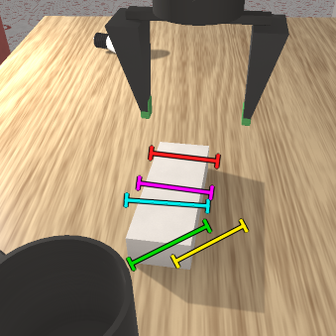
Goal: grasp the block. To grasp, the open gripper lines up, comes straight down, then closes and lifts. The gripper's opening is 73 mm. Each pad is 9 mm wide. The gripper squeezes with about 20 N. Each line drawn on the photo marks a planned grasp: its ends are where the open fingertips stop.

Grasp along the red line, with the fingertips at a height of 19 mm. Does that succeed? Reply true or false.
true
